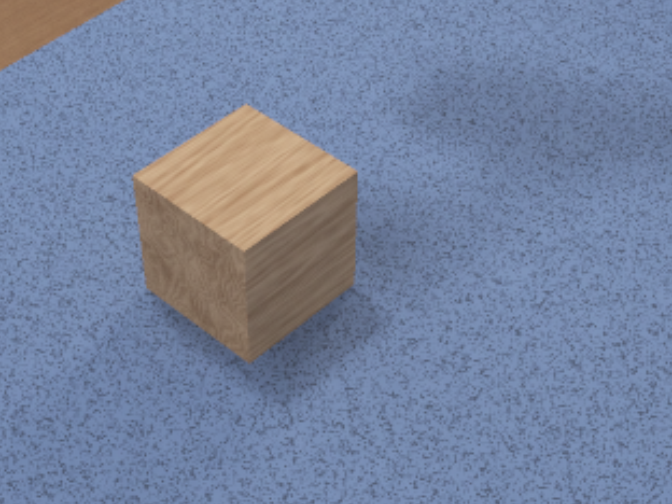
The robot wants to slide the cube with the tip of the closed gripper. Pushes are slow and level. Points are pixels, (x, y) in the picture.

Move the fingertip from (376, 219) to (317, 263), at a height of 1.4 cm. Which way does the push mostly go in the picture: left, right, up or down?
left

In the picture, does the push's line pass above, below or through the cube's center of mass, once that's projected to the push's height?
Below it

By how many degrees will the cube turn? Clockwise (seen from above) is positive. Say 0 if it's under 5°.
19
